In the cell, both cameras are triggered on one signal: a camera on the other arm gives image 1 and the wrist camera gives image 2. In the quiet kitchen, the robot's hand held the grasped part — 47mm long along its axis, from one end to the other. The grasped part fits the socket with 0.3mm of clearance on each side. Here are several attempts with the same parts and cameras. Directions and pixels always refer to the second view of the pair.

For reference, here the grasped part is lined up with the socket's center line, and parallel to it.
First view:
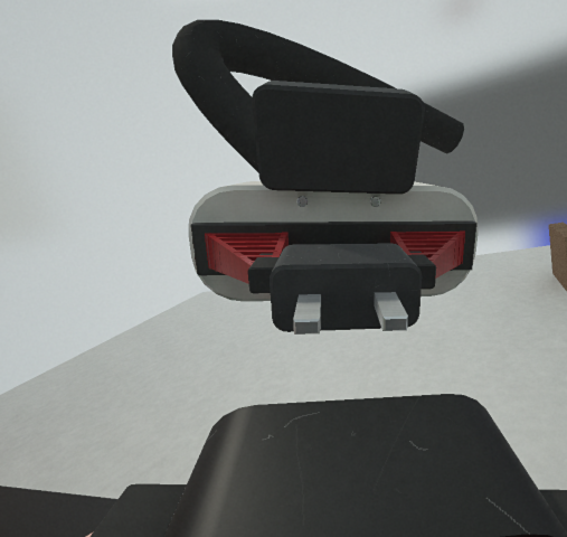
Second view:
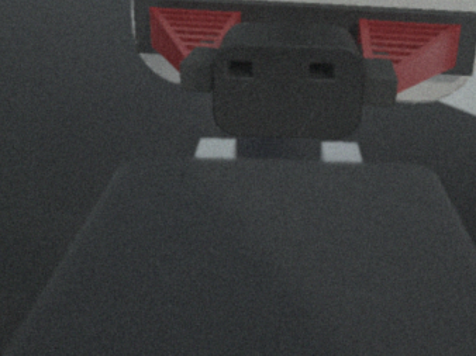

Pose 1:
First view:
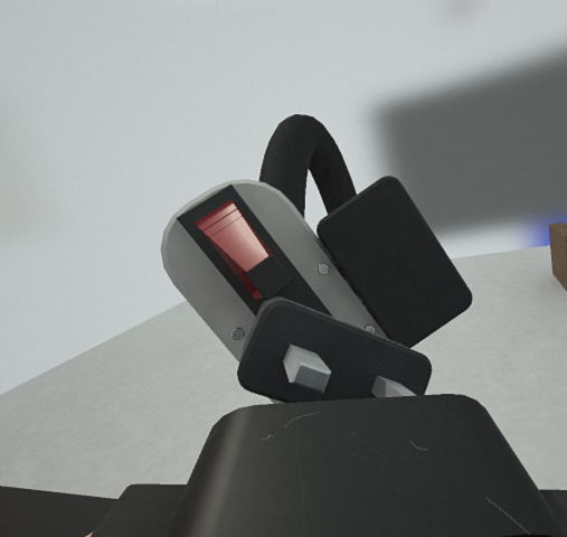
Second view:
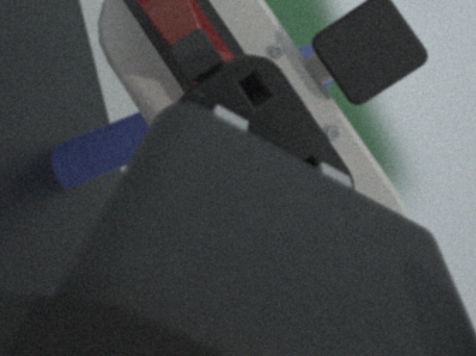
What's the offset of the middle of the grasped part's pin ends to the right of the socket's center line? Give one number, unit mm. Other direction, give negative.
-3

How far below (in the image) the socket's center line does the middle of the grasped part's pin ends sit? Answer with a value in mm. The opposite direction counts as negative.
1

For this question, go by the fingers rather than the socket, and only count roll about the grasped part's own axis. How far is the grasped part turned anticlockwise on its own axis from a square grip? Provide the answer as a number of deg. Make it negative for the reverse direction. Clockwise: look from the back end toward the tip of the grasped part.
-30

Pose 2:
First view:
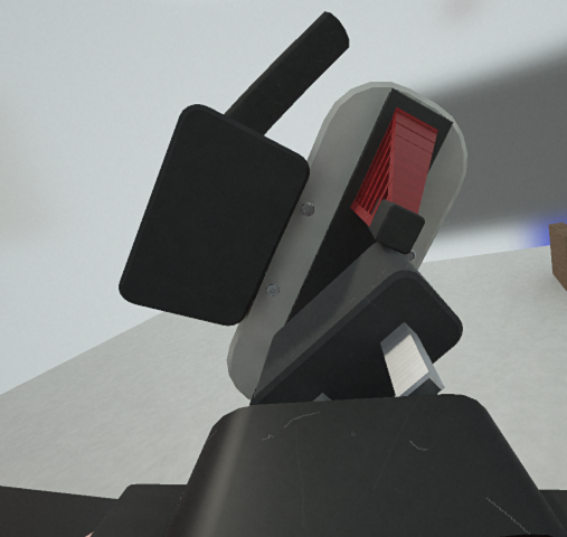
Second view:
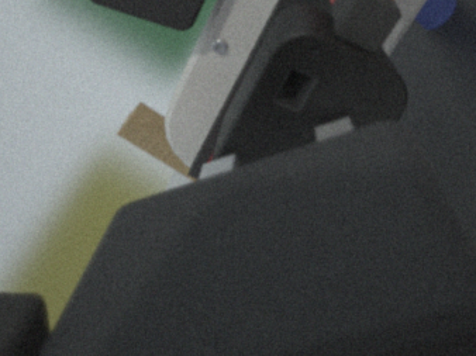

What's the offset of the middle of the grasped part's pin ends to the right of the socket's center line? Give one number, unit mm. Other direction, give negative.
2

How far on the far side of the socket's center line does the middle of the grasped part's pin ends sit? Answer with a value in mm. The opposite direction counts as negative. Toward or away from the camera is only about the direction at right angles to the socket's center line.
1

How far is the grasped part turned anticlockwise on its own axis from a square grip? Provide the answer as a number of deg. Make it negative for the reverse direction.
22

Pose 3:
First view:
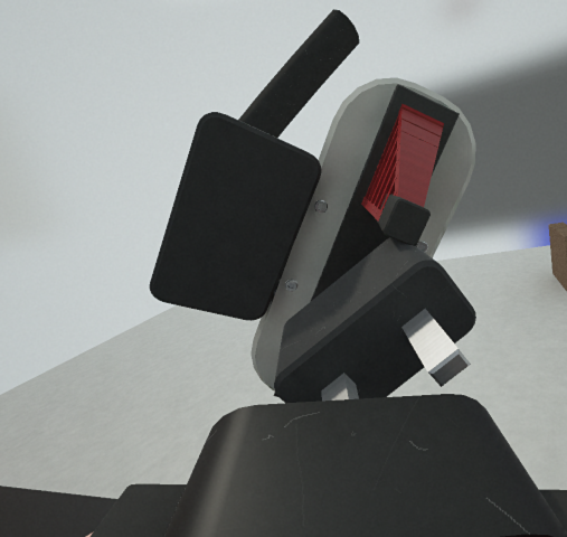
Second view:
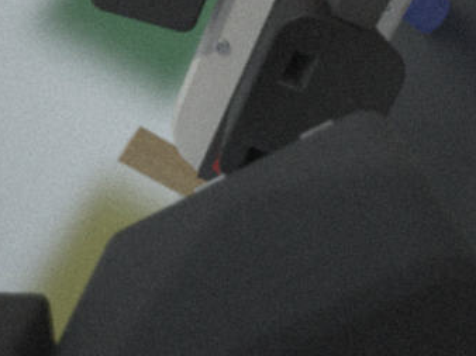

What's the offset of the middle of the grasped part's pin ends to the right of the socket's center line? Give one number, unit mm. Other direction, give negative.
-1

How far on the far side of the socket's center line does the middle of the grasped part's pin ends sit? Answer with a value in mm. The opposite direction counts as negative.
6

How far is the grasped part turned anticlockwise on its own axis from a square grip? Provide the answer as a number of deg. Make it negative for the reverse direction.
29
